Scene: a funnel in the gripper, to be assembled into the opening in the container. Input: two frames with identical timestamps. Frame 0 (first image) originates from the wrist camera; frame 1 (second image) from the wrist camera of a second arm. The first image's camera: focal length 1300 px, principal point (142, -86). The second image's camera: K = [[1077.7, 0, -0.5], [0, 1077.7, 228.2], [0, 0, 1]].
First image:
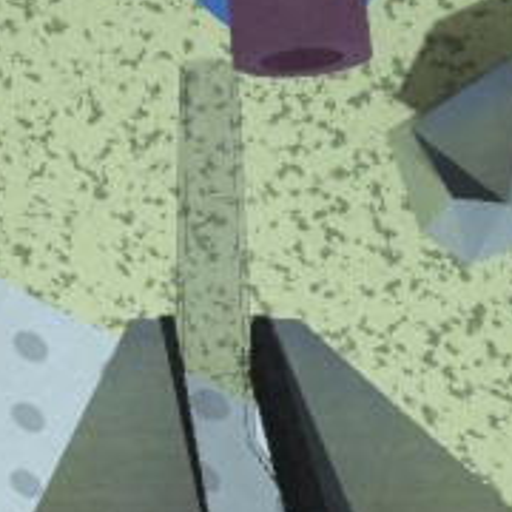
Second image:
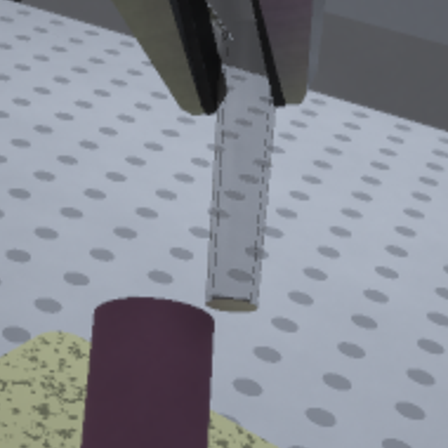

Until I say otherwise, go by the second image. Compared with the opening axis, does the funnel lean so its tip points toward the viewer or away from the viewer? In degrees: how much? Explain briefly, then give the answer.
Tip at (231, 306)
30 mm back along its center line: (248, 82)
If it were straight, that would be at (241, 94)
The difference has a component of 13.0 px toward the viewer
At about 4.02 px/mm, that's 13.0 / 4.02 = 3.2 mm
Its tail end leans asin(3.2 / 30) = 6° that way, so its tip points away from the viewer
Answer: 6° away
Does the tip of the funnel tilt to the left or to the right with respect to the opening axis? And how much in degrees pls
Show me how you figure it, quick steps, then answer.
Tip at (231, 306)
30 mm back along its center line: (248, 82)
If it were straight, that would be at (241, 94)
The difference has a component of 5.4 px to the right
At about 7.78 px/mm, that's 5.4 / 7.78 = 0.7 mm
Its tail end leans asin(0.7 / 30) = 1° that way, so its tip points to the left
Answer: 1° left
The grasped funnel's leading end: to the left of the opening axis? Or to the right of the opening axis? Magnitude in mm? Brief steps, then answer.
Tip at (231, 306), opening at (153, 318)
Gap along the axis ≈ 0.9 mm
Pushed straight in, it lands at (231, 312)
Its miss has a component of 77.1 px to the right
Scale that way ≈ 8.18 px/mm
Offset = 77.1 / 8.18 = 9.4 mm
Answer: 9.4 mm right
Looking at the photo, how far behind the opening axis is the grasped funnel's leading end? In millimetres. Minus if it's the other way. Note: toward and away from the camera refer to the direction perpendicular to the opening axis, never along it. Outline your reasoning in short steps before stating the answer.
The second image: tip at (231, 306), opening at (153, 318)
The first image: tip at (208, 68), opening at (301, 60)
Let g be the gap along the axis, d the offset away from the second image's camera, and s the offset to the right in the second image
s ≈ 9.4 mm
In the second image it looks 2.3 mm out along the axis: 0.94 g - 0.33 d + 0.01 s = 2.3
In the first image it looks 0.1 mm out along the axis: 0.97 g + 0.25 d + 0.04 s = 0.1
Solving: g = 0.8 mm, d = -4.3 mm
Answer: -4.3
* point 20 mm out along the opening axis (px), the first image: (319, 249)
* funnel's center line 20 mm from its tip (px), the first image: (212, 257)
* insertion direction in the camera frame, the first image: [-0.05, -0.93, 0.37]
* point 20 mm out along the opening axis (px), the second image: (164, 177)
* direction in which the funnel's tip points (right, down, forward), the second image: [-0.13, 0.95, -0.29]
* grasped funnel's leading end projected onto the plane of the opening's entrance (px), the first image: (208, 60)
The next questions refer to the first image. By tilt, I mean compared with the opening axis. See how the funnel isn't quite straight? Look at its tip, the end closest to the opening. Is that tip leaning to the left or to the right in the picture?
Right
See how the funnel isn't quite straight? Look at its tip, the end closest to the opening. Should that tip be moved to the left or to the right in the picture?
Left
